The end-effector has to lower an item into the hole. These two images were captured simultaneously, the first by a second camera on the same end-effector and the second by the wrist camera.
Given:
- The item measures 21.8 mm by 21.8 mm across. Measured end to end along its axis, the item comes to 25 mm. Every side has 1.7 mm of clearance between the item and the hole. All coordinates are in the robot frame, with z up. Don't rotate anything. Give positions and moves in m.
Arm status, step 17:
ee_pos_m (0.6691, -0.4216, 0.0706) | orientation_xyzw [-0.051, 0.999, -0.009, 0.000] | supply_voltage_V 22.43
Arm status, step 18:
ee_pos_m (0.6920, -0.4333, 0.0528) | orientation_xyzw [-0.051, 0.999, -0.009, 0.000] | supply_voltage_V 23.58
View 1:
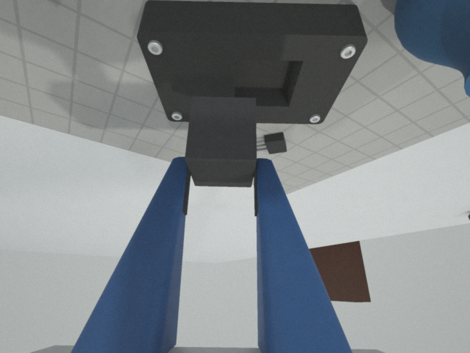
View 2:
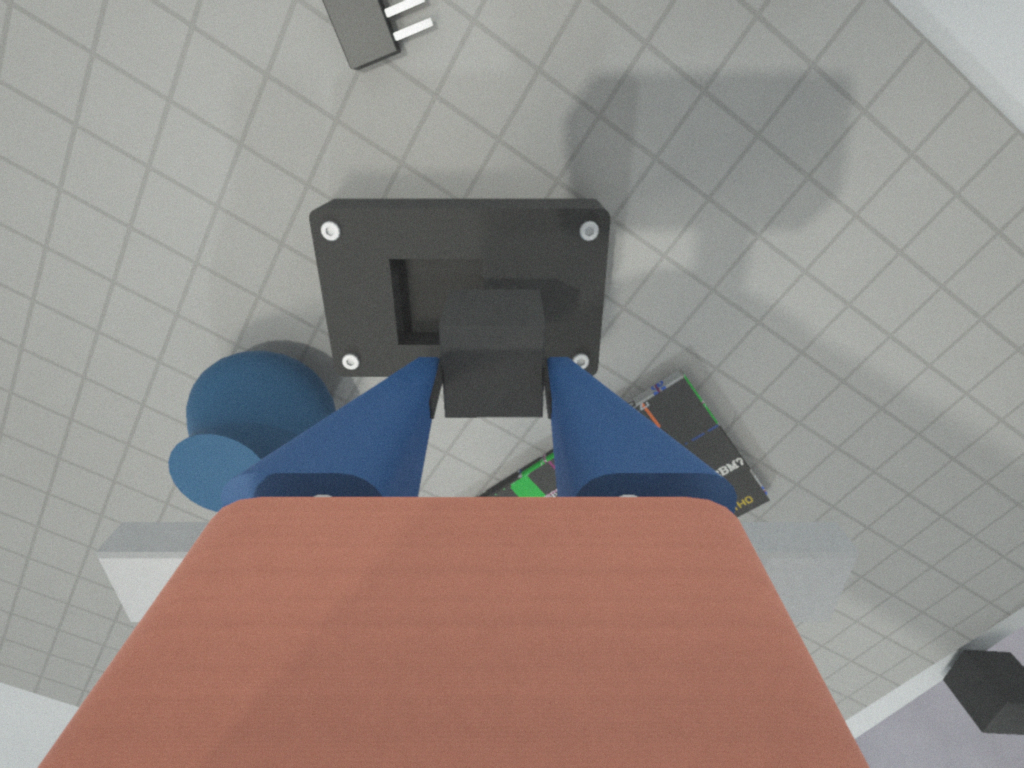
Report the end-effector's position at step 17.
(0.6691, -0.4216, 0.0706)

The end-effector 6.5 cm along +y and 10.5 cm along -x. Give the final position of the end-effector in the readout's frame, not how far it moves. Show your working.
Now at (0.6920, -0.4333, 0.0528)
Move by (-0.1050, 0.0650, 0.0000)
x: 0.6920 - 0.1050 = 0.5870
y: -0.4333 + 0.0650 = -0.3683
z: 0.0528 + 0.0000 = 0.0528
So: (0.5870, -0.3683, 0.0528)

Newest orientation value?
[-0.051, 0.999, -0.009, 0.000]
